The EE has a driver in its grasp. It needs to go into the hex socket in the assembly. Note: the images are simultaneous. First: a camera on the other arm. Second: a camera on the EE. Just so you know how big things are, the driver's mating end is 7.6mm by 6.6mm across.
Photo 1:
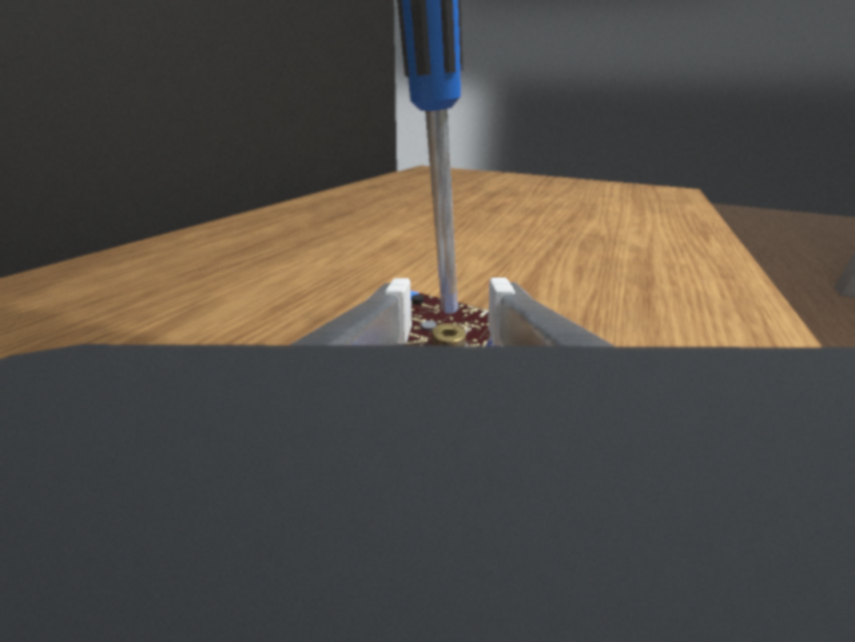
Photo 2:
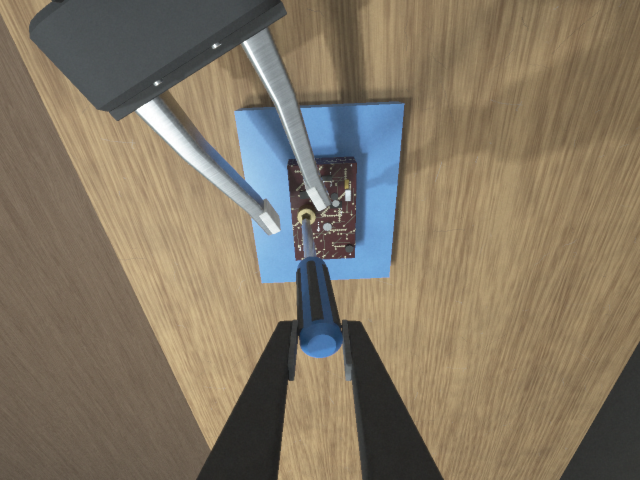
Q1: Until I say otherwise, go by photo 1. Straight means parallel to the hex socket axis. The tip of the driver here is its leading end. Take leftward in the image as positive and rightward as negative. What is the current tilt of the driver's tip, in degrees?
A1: -5.9°

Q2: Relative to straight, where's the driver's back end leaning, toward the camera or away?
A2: It's leaning toward the camera.

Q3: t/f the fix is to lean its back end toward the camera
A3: false
